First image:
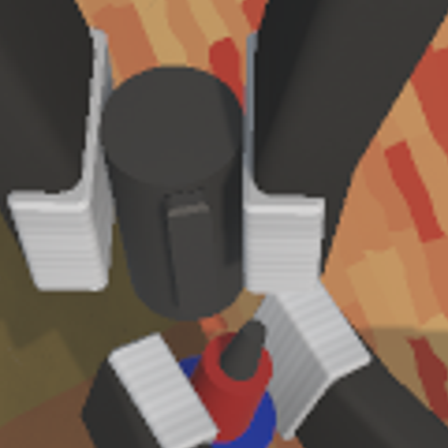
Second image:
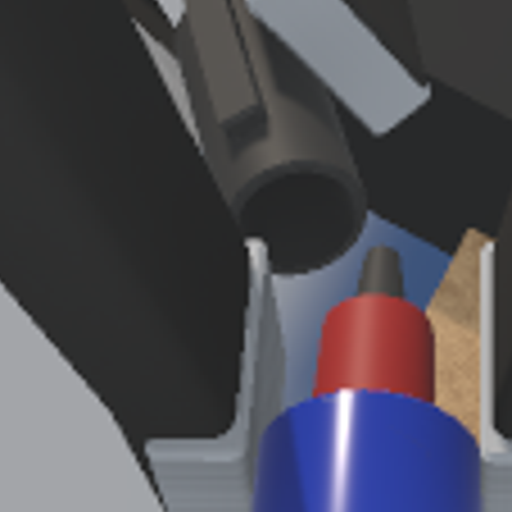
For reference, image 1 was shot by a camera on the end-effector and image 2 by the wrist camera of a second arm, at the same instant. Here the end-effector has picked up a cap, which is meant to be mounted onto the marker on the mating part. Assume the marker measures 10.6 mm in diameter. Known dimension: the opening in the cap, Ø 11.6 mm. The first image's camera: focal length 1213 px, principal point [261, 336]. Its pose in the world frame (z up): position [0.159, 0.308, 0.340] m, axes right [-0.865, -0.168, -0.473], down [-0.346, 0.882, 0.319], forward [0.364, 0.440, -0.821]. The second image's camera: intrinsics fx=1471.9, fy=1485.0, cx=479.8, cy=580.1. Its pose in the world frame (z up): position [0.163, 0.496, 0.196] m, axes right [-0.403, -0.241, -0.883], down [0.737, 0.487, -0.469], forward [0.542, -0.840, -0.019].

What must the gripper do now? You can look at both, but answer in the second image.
Tilt the cap's tail end 16° right and 5° toward the camera, pivoting on its leading end. Move the cap 8 mm right and 7 mm toward the camera. Then guide it straight on.
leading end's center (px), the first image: [189, 269]
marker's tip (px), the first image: [255, 329]
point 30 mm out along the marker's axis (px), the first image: [328, 183]
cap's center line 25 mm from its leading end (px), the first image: [174, 147]
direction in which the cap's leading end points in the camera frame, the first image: [0.00, 0.43, 0.90]
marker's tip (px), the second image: [382, 258]
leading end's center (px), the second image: [297, 222]
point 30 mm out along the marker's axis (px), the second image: [395, 32]
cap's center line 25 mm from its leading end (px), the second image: [247, 63]
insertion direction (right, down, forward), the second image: [-0.01, 0.85, -0.52]
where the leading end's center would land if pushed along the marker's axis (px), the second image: [289, 305]
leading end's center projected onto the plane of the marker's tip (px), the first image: [171, 316]
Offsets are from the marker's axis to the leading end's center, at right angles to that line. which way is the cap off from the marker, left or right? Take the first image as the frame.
left
